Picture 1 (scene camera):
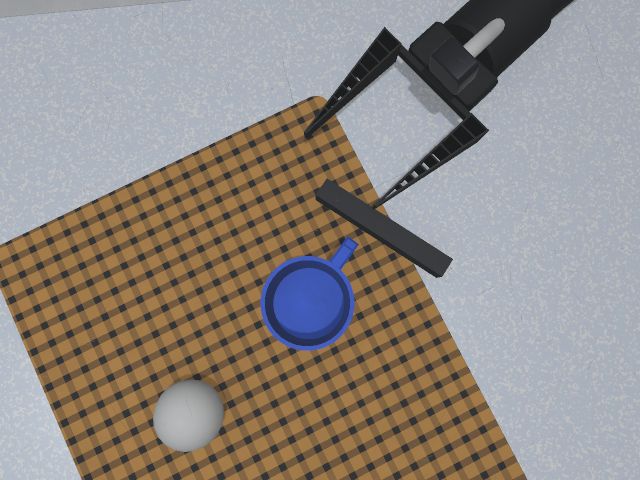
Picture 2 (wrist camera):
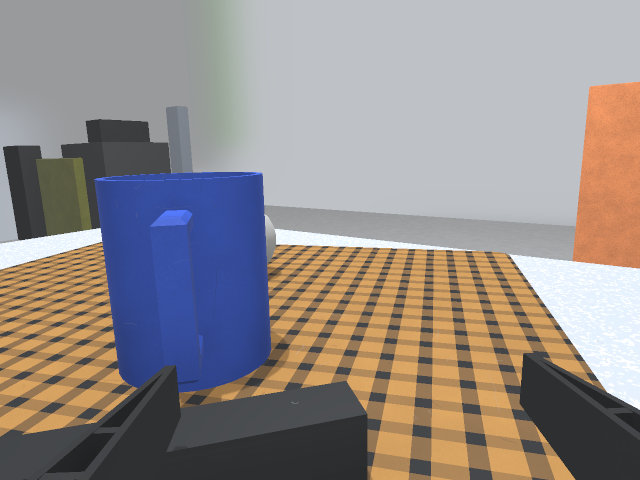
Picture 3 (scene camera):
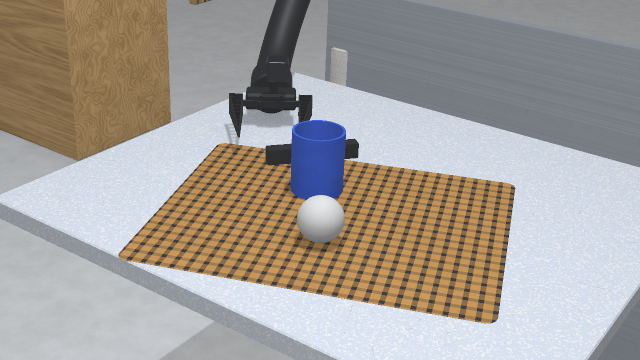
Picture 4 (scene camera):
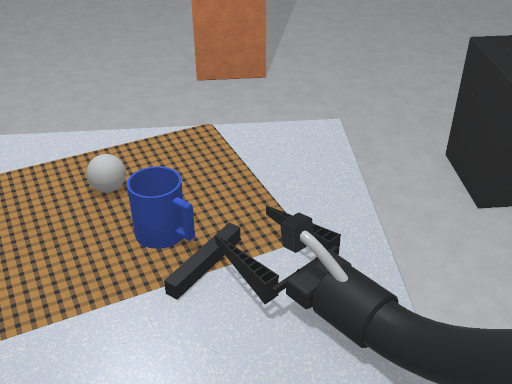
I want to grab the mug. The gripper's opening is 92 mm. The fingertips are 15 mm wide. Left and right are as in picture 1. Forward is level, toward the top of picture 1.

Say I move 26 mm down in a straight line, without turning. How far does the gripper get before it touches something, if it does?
About 4 mm
